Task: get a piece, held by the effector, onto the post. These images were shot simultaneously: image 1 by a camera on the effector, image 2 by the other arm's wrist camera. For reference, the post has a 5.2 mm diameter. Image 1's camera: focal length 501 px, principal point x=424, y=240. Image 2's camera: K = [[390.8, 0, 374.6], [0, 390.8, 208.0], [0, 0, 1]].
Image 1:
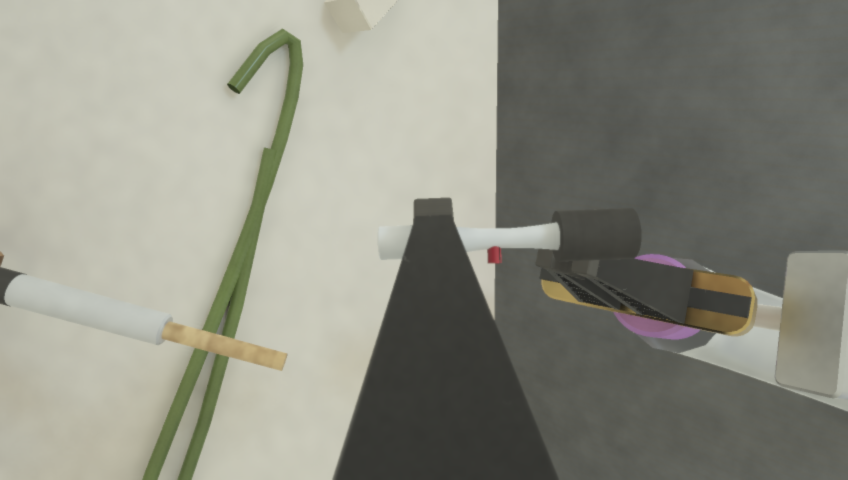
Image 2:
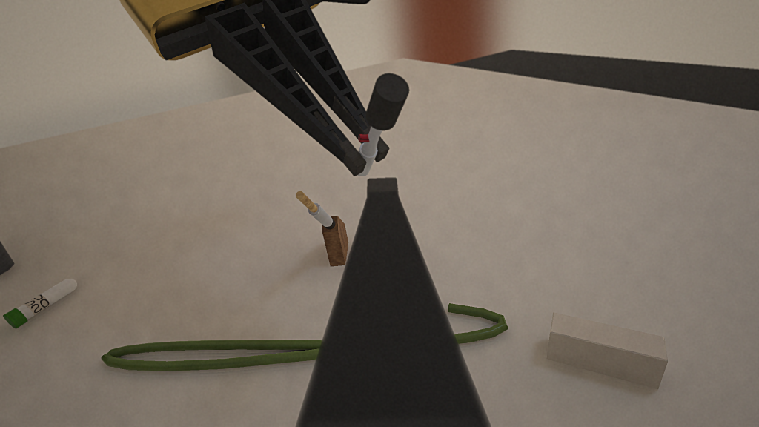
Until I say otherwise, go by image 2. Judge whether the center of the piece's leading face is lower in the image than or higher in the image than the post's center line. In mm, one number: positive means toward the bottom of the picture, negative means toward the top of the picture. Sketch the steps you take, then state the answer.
Leading end at x=361, y=169, post at x=299, y=195
Gap along the axis ≈ 16.2 mm
Pushed straight on, it lands at x=364, y=178
Its miss has a component of 14.5 px toward the top of the picture
Scale that way ≈ 1.56 px/mm
Offset = 14.5 / 1.56 = 9.3 mm
Answer: -9.3

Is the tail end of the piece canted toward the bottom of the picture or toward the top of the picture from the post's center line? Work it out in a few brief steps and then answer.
Leading end at x=361, y=169
50 mm back along its center line: x=380, y=117
If it were straight, that would be at x=345, y=130
The difference has a component of 14.9 px toward the top of the picture
At about 2.03 px/mm, that's 14.9 / 2.03 = 7.3 mm
Its tail end leans asin(7.3 / 50) = 8° that way, so its leading end points toward the bottom of the picture
Answer: Up

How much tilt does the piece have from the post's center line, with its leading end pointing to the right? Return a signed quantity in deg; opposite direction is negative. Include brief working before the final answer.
Leading end at x=361, y=169
50 mm back along its center line: x=380, y=117
If it were straight, that would be at x=345, y=130
The difference has a component of 34.5 px to the right
At about 2.2 px/mm, that's 34.5 / 2.2 = 15.7 mm
Its tail end leans asin(15.7 / 50) = 18° that way, so its leading end points to the left
Answer: -18
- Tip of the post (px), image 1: x=284, y=362
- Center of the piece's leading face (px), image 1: x=379, y=243
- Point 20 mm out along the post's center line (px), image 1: x=351, y=380
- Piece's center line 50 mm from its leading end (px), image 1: x=556, y=236
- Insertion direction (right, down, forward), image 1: [-0.95, -0.29, -0.10]
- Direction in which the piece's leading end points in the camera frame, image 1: [-1.00, 0.04, 0.02]
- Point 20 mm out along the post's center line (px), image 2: x=289, y=185
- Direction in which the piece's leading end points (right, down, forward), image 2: [-0.21, 0.38, 0.90]
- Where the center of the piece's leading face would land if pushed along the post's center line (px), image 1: x=323, y=226

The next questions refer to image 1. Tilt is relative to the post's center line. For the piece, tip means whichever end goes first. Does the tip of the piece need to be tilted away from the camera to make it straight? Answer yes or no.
no

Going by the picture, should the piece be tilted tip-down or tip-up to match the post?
tip-up

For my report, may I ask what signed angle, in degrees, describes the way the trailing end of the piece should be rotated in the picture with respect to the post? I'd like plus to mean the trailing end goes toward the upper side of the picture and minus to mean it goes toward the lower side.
-18°
